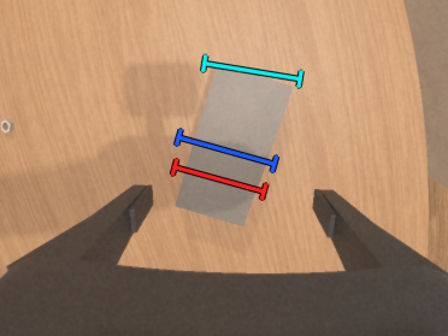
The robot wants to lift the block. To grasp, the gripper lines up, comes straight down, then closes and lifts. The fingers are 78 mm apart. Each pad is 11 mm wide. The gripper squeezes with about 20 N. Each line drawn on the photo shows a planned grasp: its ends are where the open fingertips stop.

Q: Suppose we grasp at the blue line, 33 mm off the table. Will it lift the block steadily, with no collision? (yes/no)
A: yes
